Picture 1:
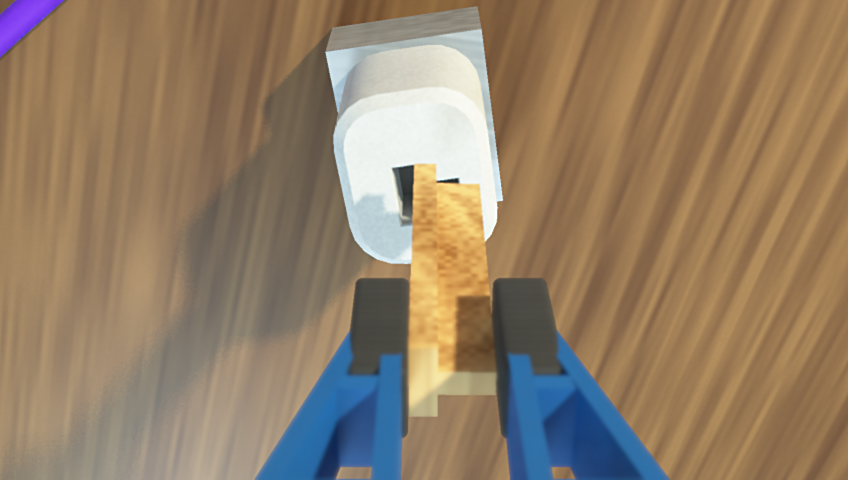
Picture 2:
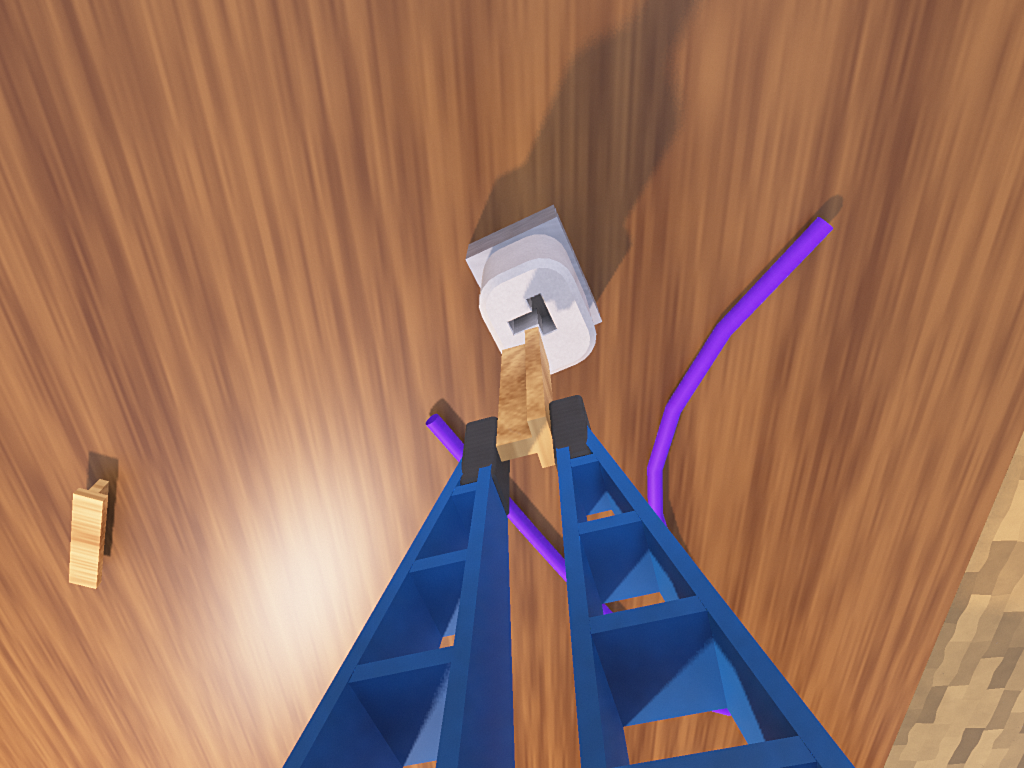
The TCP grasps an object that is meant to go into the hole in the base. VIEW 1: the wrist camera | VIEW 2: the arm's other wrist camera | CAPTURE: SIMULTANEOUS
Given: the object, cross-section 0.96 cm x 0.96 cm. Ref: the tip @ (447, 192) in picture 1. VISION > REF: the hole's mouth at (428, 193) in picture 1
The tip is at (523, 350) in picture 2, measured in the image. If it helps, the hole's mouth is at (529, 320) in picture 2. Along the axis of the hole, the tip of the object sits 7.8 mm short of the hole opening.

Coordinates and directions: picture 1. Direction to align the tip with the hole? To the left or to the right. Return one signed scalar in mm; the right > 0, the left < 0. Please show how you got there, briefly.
Tip at (447, 192), hole at (428, 193)
Gap along the axis ≈ 7.8 mm
Pushed straight in, it lands at (446, 171)
Its miss has a component of 18.5 px to the right
Scale that way ≈ 6.42 px/mm
Offset = 18.5 / 6.42 = 2.9 mm
Answer: -2.9
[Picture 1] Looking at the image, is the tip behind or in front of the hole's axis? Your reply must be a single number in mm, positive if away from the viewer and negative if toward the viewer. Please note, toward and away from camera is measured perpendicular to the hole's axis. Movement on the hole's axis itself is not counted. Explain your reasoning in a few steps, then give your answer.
Picture 1: tip at (447, 192), hole at (428, 193)
Picture 2: tip at (523, 350), hole at (529, 320)
Let g be the gap along the axis, d the offset away from picture 1's camera, and s the offset to the right in picture 1
s ≈ 2.9 mm
In picture 1 it looks 0.0 mm out along the axis: 0.43 g + 0.9 d - 0.02 s = 0.0
In picture 2 it looks 7.0 mm out along the axis: 0.38 g - 0.9 d + 0.22 s = 7.0
Solving: g = 7.9 mm, d = -3.7 mm
Answer: -3.7
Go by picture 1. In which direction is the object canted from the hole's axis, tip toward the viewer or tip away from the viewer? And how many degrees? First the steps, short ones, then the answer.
If it were straight, the object would be seen about 26° from end-on
It's seen about 29° from end-on
Its tail end leans 29 - 26 = 3° away from the viewer, so its tip points toward the viewer
Answer: Toward, 3 degrees
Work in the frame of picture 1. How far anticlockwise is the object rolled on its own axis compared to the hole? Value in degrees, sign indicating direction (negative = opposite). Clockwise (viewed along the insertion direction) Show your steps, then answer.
Across its tip, its midline runs from (414, 192) to (479, 192)
Matched to the hole, that would run from (414, 196) to (479, 188)
So it's rolled about 9° clockwise
Answer: -9
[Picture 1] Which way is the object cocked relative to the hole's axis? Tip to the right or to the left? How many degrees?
0 degrees
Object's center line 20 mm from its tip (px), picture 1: (449, 266)
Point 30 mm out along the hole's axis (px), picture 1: (429, 292)
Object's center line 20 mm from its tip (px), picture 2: (524, 387)
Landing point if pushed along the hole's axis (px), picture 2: (523, 336)
